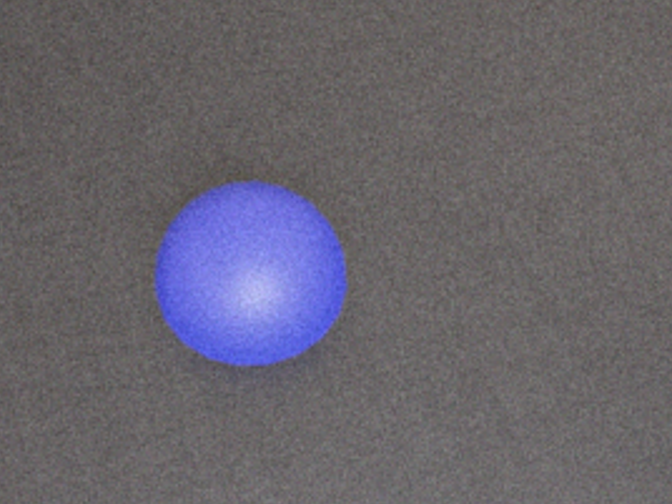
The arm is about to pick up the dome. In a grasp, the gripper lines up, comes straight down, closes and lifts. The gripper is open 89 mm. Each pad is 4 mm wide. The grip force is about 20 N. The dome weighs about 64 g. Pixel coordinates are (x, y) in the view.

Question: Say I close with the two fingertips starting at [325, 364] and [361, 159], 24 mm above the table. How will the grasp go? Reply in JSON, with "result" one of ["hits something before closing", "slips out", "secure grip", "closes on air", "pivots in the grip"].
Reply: {"result": "closes on air"}
